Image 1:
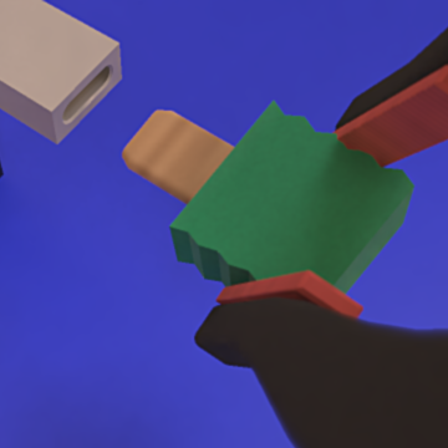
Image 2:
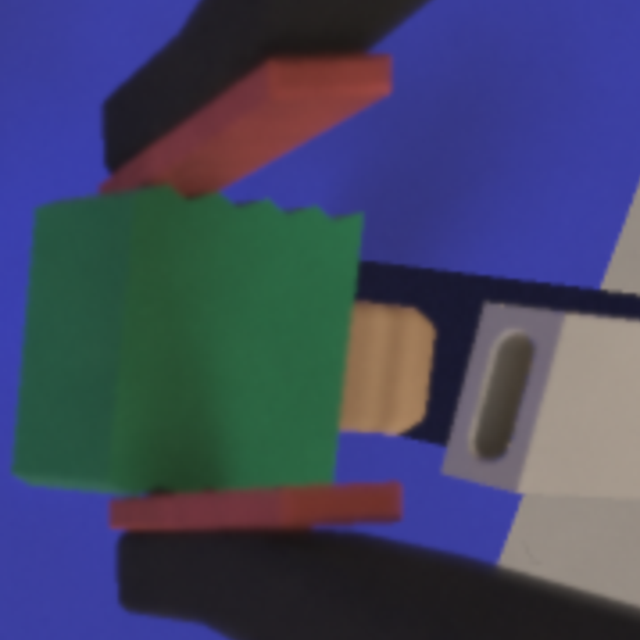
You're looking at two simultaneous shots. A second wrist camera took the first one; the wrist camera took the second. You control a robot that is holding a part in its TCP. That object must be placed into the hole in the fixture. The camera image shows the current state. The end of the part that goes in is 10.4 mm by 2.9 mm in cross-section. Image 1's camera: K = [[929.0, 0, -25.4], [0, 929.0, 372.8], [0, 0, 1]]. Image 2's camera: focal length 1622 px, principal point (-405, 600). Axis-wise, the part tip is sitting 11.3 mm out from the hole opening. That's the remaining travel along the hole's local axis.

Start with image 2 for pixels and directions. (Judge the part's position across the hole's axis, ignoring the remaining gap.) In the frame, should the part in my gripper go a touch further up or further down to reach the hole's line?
down

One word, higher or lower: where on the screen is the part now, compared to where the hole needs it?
higher

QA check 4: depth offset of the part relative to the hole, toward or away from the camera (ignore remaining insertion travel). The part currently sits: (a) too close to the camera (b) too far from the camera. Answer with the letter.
a

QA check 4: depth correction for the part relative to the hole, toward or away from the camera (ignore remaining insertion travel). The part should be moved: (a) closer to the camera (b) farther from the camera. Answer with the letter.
b

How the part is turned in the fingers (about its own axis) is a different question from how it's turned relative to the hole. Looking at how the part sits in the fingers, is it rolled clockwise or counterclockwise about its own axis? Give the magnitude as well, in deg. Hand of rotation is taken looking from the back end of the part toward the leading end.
6 degrees clockwise

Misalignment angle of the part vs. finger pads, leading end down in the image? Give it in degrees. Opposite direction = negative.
4

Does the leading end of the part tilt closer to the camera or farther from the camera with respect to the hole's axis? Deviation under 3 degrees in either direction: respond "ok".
ok

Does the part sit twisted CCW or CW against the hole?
It sits twisted 9° CCW.

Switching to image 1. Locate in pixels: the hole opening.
(87, 94)

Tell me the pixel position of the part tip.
(140, 134)

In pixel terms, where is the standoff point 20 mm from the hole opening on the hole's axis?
(195, 158)

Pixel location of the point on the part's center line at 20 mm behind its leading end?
(255, 203)

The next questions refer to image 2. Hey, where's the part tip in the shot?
(417, 372)

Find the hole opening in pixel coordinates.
(500, 396)

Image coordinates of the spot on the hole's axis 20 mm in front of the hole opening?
(331, 382)

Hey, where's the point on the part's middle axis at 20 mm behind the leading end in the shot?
(234, 355)

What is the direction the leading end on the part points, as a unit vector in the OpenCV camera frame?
[0.92, 0.01, 0.40]

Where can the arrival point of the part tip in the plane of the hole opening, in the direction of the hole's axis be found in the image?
(510, 381)

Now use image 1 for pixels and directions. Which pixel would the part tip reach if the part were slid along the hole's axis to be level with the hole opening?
(81, 98)
